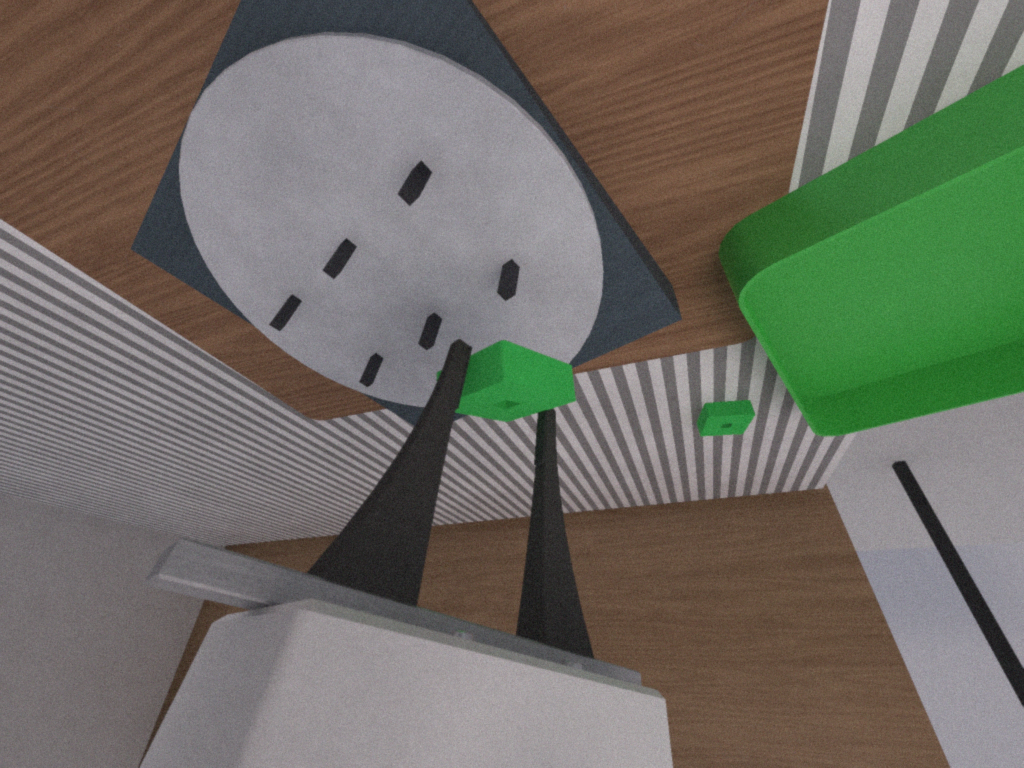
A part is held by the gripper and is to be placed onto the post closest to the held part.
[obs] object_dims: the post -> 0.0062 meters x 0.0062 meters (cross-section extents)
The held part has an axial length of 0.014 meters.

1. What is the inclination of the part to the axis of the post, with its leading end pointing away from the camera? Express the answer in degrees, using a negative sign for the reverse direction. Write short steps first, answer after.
Leading end at (504, 369)
10 mm back along its center line: (505, 394)
If it were straight, that would be at (501, 389)
The difference has a component of 5.5 px farther from the camera
At about 1.7 px/mm, that's 5.5 / 1.7 = 3.2 mm
Its tail end leans asin(3.2 / 10) = 19° that way, so its leading end points closer to the camera
So: -19

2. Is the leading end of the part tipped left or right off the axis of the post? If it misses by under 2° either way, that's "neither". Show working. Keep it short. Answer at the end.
Leading end at (504, 369)
10 mm back along its center line: (505, 394)
If it were straight, that would be at (501, 389)
The difference has a component of 5.4 px right
At about 2.75 px/mm, that's 5.4 / 2.75 = 2.0 mm
Its tail end leans asin(2.0 / 10) = 12° that way, so its leading end points left
So: left

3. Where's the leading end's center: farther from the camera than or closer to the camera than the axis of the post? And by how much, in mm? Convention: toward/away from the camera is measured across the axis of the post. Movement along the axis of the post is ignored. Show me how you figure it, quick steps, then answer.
Leading end at (504, 369), post at (506, 293)
Gap along the axis ≈ 50.4 mm
Pushed straight on, it lands at (516, 287)
Its miss has a component of 8.5 px closer to the camera
Scale that way ≈ 1.76 px/mm
Offset = 8.5 / 1.76 = 4.8 mm
So: 4.8 mm closer

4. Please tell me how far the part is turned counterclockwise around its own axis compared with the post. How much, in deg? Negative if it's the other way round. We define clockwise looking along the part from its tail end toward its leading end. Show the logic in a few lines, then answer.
Across its leading end, its midline runs from (472, 382) to (541, 353)
Matched to the post, that would run from (470, 381) to (543, 354)
So it's rolled about 4° counterclockwise
So: 4

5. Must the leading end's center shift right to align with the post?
no
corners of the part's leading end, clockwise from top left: (434, 372), (503, 338), (573, 365), (505, 391)
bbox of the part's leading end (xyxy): [434, 338, 573, 391]
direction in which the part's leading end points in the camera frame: [-0.06, -0.94, 0.34]
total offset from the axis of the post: 6.5 mm
